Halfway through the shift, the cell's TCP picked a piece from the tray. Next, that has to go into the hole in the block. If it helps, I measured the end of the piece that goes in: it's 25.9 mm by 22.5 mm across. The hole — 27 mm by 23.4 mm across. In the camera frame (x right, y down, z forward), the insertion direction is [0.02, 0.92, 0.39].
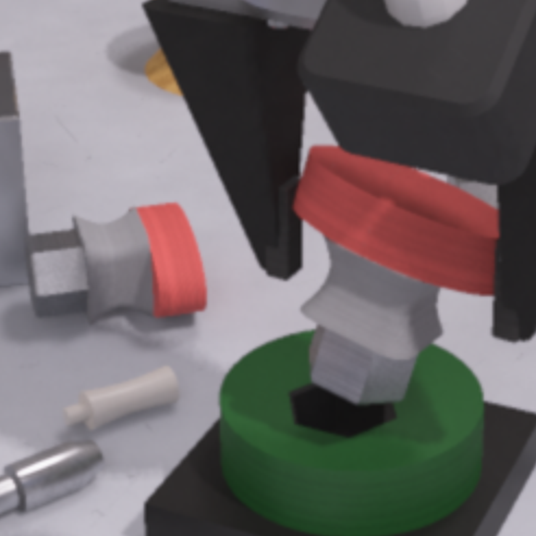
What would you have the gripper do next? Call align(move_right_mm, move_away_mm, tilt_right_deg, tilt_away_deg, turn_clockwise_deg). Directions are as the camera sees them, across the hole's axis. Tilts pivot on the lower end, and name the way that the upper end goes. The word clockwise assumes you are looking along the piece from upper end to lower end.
align(-2.9, 12.4, -15, -5, -4)
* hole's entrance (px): (342, 404)
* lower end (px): (354, 378)
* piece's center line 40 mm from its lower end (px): (401, 228)
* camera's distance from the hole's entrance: 42.3 cm
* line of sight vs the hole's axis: 57 deg
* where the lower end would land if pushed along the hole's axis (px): (353, 433)
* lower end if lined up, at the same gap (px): (342, 351)
